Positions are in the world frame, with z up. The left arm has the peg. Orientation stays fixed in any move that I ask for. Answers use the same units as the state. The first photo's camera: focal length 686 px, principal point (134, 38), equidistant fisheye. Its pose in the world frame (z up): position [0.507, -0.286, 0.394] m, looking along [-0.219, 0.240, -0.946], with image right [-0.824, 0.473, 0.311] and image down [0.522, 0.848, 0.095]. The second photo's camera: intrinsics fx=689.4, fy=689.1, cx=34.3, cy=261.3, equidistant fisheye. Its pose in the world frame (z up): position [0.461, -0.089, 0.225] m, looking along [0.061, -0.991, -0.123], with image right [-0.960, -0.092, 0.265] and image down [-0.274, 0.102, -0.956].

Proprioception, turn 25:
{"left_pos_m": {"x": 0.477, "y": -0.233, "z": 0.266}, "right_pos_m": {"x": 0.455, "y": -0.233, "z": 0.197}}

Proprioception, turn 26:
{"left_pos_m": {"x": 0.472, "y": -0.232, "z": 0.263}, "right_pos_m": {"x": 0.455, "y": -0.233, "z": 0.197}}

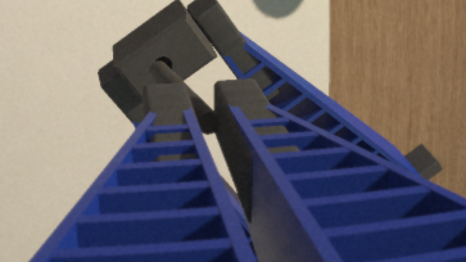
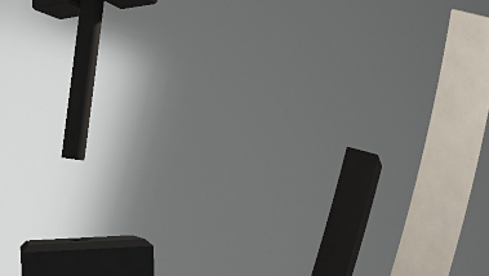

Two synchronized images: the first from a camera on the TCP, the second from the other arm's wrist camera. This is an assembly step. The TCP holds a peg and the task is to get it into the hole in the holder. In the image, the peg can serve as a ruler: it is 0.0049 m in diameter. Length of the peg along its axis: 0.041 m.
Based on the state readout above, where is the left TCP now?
{"x": 0.472, "y": -0.232, "z": 0.263}

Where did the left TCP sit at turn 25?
{"x": 0.477, "y": -0.233, "z": 0.266}

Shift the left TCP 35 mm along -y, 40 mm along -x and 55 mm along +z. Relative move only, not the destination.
{"x": -0.040, "y": -0.035, "z": 0.055}
